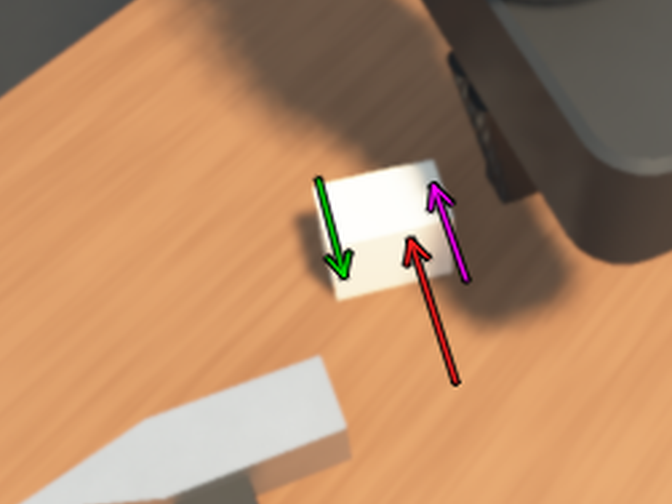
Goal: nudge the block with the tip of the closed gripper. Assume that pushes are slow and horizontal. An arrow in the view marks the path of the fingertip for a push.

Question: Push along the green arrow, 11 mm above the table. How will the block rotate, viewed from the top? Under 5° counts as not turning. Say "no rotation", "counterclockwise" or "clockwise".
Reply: counterclockwise
